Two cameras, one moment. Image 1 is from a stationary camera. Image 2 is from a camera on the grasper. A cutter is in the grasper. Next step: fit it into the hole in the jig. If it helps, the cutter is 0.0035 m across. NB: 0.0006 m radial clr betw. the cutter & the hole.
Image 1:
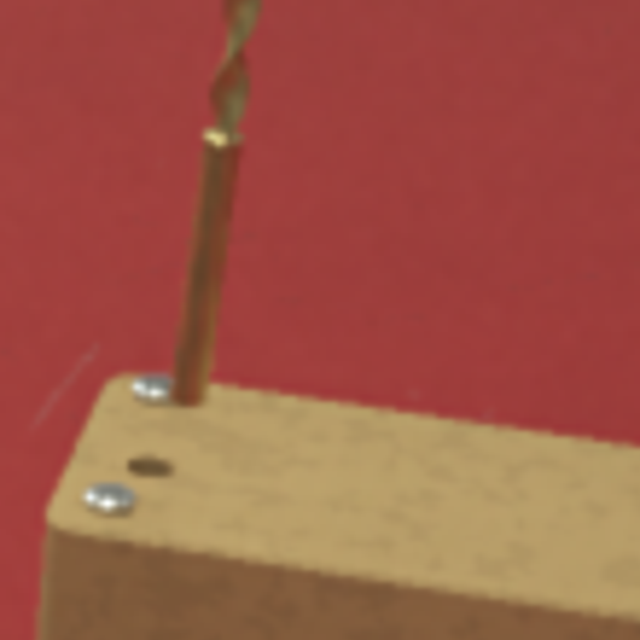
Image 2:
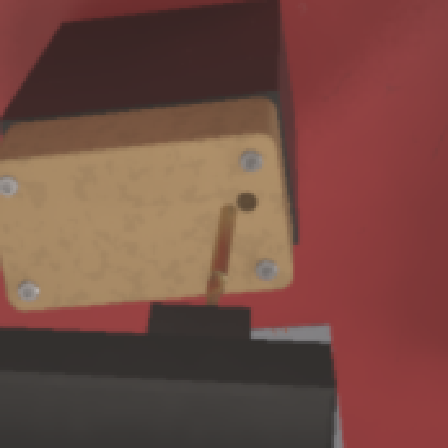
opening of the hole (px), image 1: (150, 467)
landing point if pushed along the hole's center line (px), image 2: (230, 192)
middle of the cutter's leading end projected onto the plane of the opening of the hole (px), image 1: (179, 483)
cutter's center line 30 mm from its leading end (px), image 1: (228, 100)
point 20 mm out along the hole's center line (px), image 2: (243, 248)
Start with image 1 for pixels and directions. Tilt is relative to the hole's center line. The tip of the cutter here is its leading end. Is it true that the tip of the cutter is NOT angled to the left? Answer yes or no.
no
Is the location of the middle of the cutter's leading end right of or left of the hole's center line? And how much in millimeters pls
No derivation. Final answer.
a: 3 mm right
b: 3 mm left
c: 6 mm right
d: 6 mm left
a
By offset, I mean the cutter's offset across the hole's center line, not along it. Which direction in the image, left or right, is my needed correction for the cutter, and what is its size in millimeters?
Left, 3 mm
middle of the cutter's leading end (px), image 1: (187, 402)
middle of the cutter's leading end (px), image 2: (228, 210)
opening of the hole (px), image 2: (247, 202)
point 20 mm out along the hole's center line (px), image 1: (168, 272)
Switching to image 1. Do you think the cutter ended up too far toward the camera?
Yes
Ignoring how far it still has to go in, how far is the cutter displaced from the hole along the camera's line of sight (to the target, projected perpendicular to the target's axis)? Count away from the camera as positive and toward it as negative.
-3 mm
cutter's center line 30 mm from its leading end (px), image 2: (215, 289)
